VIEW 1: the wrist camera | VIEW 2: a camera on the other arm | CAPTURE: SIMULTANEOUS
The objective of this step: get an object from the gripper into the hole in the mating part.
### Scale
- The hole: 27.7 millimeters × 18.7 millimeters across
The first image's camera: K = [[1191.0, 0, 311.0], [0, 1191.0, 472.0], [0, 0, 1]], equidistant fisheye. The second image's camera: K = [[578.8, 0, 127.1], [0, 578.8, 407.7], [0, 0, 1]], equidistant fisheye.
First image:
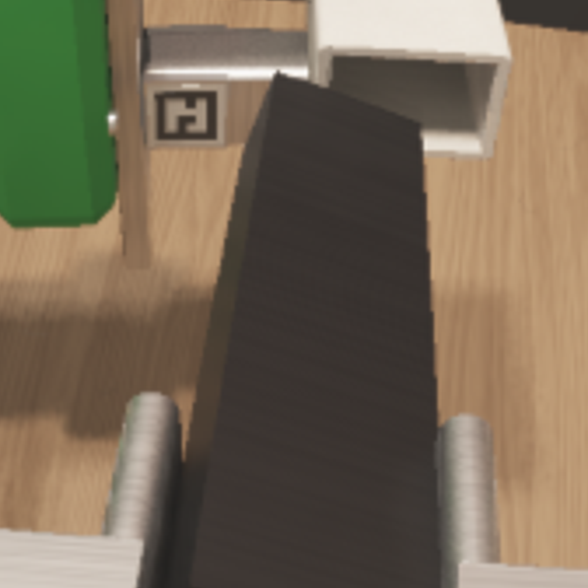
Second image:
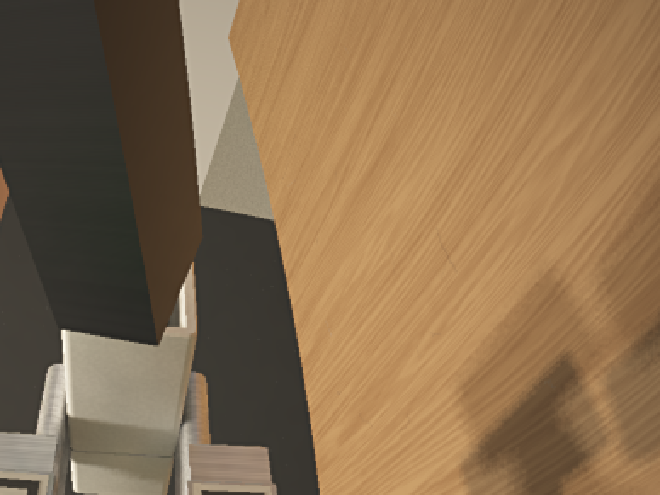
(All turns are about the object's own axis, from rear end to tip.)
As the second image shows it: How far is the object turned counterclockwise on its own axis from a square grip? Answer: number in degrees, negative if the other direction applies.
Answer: -17.8
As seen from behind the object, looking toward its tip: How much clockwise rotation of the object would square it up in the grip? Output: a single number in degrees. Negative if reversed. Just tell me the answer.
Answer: -17.8
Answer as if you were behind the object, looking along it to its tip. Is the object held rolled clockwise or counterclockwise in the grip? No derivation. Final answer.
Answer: Clockwise
